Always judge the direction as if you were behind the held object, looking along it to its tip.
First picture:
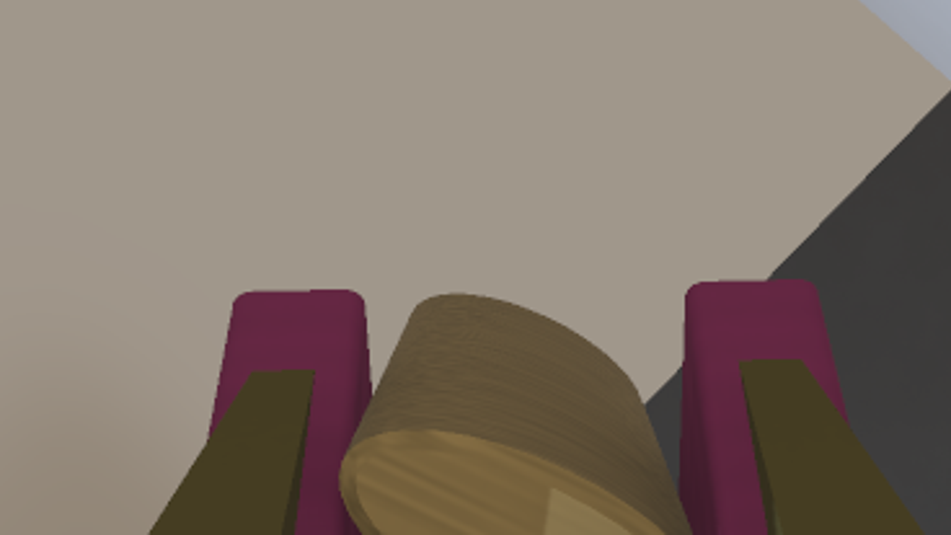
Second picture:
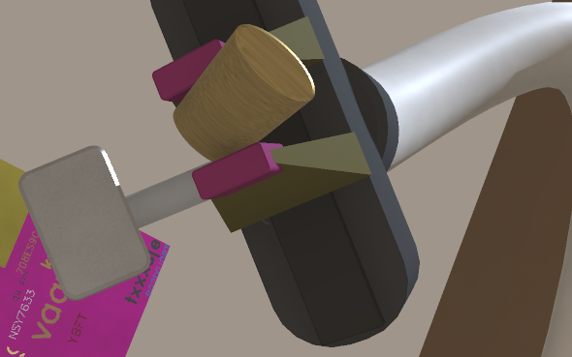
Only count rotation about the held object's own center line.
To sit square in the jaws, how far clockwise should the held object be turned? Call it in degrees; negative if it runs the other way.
-26.1
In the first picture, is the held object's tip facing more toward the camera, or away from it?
Away
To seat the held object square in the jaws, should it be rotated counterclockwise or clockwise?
Counterclockwise
